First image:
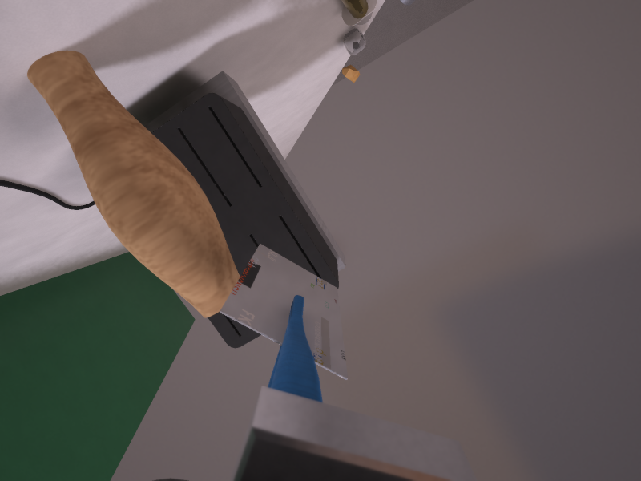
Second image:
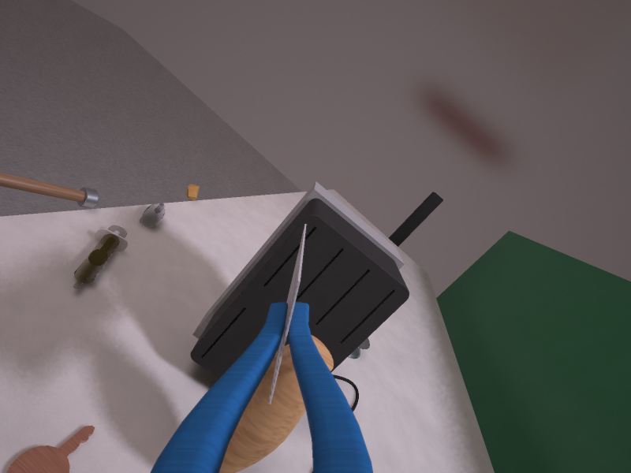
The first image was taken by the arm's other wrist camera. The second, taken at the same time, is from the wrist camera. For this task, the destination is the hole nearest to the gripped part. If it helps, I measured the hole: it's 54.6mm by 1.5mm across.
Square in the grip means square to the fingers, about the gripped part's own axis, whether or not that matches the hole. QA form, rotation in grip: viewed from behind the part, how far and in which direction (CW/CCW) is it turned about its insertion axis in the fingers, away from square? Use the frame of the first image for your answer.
13.2° CW

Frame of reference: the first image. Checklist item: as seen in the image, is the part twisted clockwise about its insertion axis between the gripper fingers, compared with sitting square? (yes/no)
Yes

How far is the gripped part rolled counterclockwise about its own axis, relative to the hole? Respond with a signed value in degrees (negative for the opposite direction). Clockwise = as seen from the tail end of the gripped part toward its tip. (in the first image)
26.5

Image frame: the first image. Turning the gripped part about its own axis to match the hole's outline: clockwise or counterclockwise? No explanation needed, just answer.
Clockwise

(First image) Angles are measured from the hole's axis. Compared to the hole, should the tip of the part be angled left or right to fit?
Right.

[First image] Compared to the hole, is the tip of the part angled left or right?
Left.

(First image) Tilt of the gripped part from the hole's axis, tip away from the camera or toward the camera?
Toward

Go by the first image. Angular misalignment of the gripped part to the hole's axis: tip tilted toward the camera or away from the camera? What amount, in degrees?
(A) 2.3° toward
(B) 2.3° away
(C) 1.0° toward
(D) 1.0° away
A

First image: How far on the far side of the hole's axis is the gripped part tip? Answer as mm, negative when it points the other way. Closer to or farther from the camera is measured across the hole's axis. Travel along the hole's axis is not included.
5.7

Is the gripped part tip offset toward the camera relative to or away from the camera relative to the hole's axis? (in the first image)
Away
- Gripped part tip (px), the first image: [299, 266]
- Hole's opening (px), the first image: [303, 252]
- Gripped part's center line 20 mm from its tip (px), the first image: [296, 279]
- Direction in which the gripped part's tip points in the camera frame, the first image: [0.00, -0.27, 0.96]
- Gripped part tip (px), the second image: [295, 265]
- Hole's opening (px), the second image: [289, 257]
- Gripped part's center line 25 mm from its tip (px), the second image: [293, 281]
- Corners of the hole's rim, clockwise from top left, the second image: [314, 227], [315, 228], [265, 286], [263, 285]
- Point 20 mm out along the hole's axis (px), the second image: [285, 270]
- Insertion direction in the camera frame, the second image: [0.04, -0.31, 0.95]
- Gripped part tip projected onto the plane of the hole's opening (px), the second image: [297, 257]
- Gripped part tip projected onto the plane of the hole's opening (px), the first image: [300, 260]
